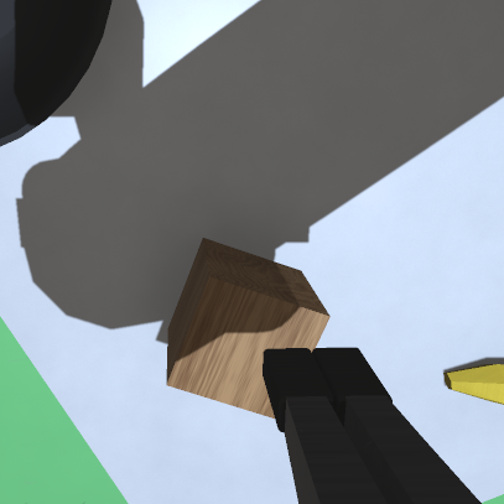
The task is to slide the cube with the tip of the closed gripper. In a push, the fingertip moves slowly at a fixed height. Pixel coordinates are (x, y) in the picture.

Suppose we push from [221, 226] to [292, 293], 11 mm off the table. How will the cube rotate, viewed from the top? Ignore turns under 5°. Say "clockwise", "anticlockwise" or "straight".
clockwise
